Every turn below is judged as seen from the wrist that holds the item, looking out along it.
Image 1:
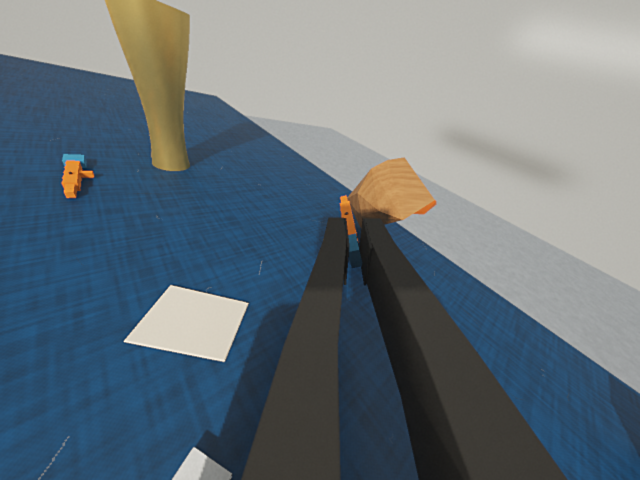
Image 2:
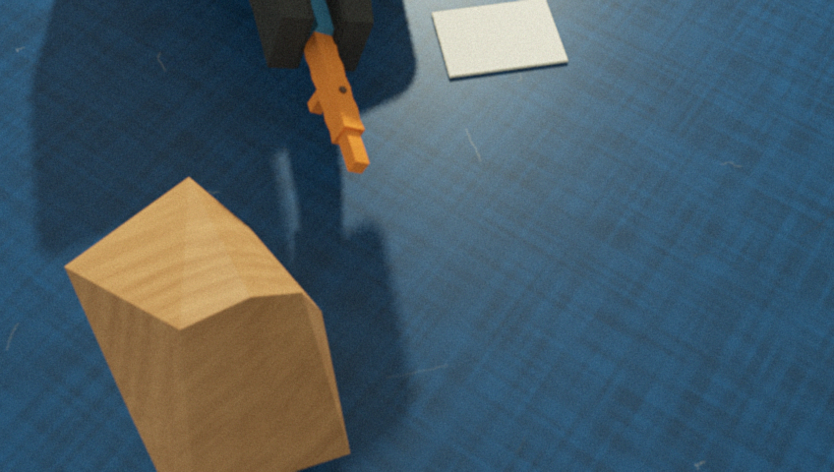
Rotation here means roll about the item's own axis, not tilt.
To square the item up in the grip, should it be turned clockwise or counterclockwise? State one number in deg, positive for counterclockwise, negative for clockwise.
-16

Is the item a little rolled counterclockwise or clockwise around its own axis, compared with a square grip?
Counterclockwise
